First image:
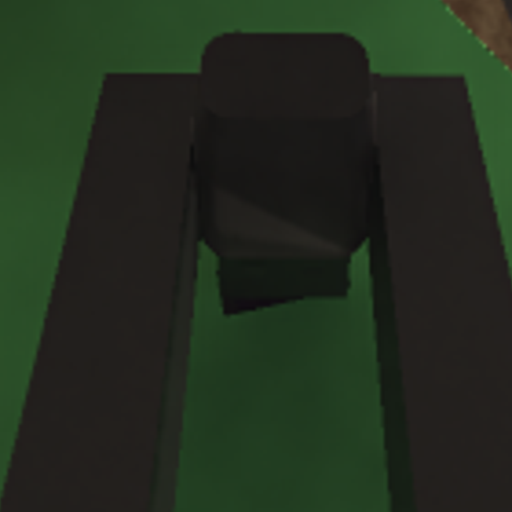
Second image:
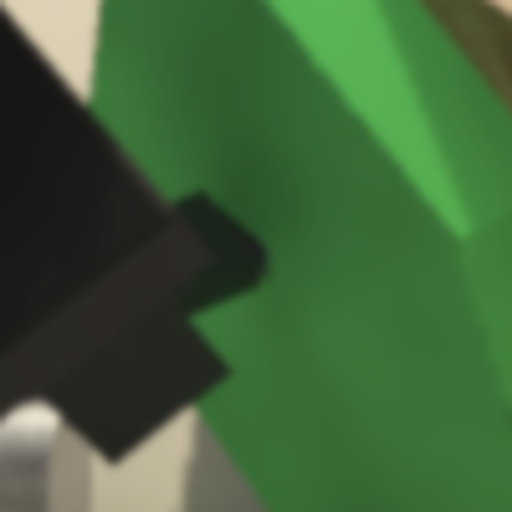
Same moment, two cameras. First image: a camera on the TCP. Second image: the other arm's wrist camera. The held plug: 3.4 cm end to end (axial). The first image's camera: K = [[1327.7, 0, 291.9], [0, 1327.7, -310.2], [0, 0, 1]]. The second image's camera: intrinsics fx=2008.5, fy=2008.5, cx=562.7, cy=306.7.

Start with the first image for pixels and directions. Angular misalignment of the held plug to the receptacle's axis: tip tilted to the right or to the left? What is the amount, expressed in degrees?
Left, 1.4 degrees

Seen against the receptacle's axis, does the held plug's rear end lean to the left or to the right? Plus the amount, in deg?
Right, 1.4 degrees

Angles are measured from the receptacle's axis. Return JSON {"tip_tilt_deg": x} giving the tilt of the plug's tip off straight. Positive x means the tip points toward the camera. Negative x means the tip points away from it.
{"tip_tilt_deg": -3.0}

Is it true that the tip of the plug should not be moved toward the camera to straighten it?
No

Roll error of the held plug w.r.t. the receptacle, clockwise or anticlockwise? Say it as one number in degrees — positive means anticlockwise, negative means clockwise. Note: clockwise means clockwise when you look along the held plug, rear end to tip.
-12.5
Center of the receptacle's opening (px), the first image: (283,278)
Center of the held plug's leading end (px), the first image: (283,275)
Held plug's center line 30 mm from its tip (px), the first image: (284,104)
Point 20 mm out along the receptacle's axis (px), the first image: (277,160)
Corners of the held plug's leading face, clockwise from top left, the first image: (221,252), (346,252), (347,299), (219,299)
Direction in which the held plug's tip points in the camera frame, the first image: [-0.01, 0.75, 0.66]
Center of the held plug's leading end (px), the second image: (232,237)
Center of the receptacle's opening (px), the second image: (235,235)
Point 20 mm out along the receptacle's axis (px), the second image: (72,316)
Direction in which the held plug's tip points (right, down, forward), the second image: [0.76, -0.38, 0.52]
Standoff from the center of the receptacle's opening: 0.4 mm
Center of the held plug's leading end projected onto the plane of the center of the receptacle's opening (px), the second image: (235,235)
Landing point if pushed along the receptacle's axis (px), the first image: (283,277)

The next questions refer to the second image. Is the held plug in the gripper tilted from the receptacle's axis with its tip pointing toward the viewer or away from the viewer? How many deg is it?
Away, 1.5 degrees
